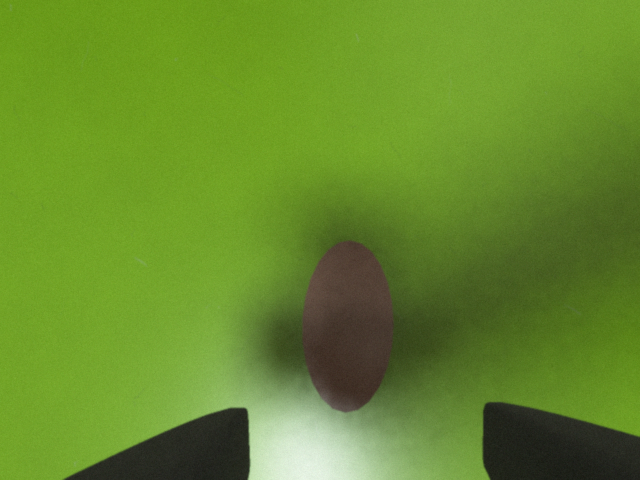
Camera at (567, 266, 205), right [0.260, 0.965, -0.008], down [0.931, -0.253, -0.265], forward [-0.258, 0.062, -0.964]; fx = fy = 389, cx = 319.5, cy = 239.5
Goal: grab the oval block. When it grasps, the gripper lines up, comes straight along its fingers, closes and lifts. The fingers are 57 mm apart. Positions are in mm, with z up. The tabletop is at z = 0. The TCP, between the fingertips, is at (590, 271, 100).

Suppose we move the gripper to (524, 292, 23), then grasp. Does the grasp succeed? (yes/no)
no

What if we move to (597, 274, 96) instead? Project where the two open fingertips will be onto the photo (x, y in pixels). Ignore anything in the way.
(272, 459) and (499, 455)

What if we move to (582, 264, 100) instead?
(216, 409) and (445, 404)

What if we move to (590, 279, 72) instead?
(290, 409) and (470, 405)

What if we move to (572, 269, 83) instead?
(241, 361) and (431, 357)

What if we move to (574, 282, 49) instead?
(294, 354) and (442, 351)

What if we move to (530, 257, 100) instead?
(155, 224) and (357, 220)

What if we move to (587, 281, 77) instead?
(294, 401) and (480, 397)

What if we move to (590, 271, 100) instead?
(248, 436) and (481, 431)
